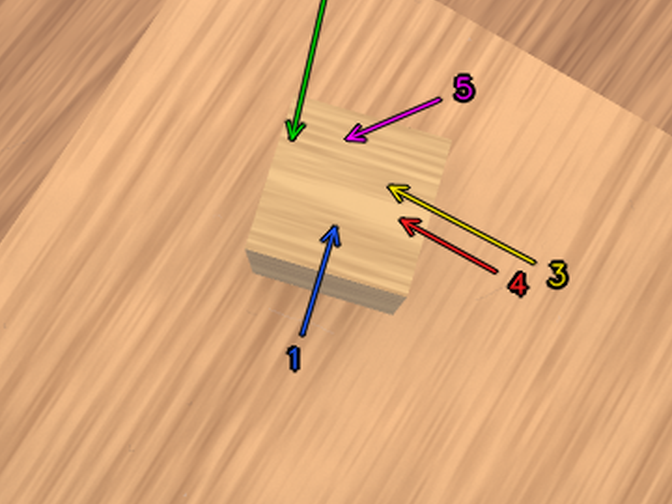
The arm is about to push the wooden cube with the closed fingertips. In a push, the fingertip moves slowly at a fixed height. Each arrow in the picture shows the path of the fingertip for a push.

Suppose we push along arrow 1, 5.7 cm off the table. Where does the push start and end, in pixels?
From [302, 334] to [334, 228]

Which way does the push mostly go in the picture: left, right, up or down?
up

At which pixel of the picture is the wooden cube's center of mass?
[346, 210]

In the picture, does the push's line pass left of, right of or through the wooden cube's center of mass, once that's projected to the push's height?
Through it

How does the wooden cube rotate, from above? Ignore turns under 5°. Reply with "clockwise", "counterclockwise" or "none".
none
